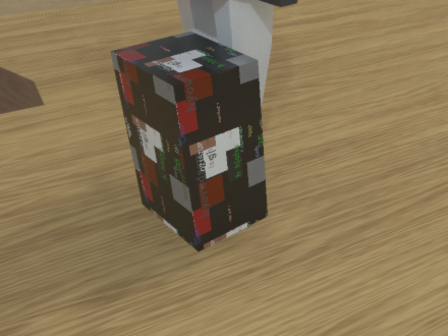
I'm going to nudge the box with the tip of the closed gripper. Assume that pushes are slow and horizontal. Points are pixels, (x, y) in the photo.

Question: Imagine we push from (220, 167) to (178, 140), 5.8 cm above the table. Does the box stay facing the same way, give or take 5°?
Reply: No
